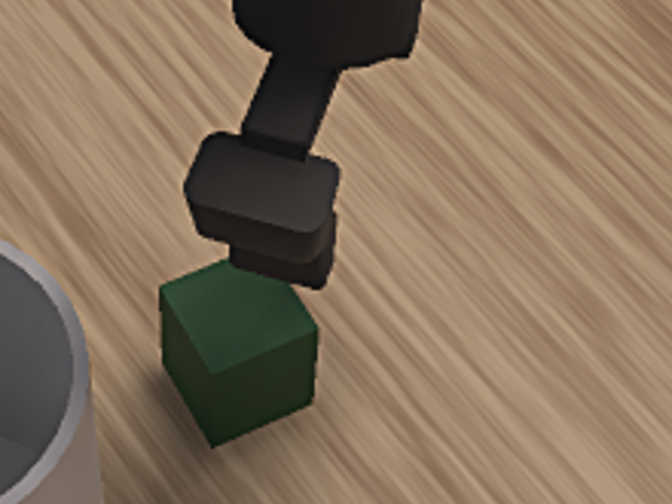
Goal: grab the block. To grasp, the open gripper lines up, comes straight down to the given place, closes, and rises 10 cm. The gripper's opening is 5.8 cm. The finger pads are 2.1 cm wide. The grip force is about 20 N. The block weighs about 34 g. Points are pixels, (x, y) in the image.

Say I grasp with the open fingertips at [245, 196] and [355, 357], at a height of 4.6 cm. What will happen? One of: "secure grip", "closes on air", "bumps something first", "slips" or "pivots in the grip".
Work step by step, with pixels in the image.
Way in: clear.
Between the pads: nothing. They close 0.8 cm short of it.
Answer: closes on air
